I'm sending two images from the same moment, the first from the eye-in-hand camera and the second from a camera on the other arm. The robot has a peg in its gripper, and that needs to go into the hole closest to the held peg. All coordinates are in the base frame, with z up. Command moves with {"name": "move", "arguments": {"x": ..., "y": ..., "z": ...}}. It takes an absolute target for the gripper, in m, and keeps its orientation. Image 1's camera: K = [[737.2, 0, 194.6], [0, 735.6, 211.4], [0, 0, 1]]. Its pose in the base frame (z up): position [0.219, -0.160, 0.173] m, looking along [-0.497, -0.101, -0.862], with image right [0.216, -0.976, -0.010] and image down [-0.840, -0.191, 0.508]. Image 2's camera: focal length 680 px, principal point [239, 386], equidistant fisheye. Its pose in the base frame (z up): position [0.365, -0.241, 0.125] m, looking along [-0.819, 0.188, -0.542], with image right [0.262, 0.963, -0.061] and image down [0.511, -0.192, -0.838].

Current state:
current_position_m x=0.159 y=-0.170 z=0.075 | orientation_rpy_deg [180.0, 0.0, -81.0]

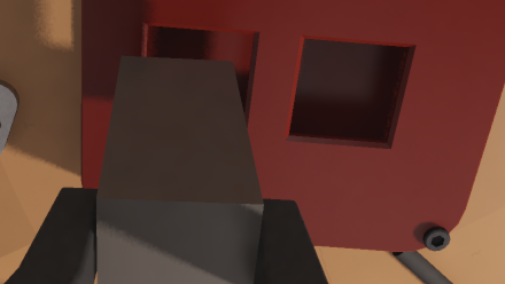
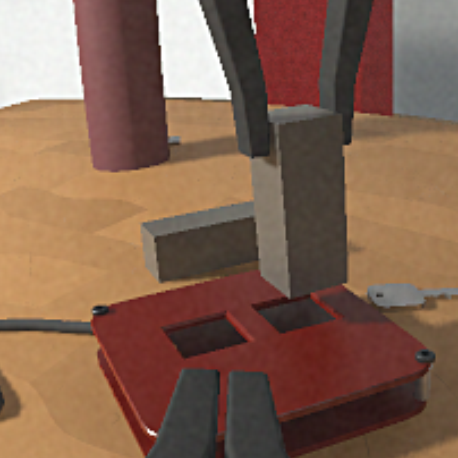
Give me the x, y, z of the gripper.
x=0.159 y=-0.170 z=0.075
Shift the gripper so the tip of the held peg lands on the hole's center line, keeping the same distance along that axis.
{"name": "move", "arguments": {"x": 0.162, "y": -0.174, "z": 0.075}}
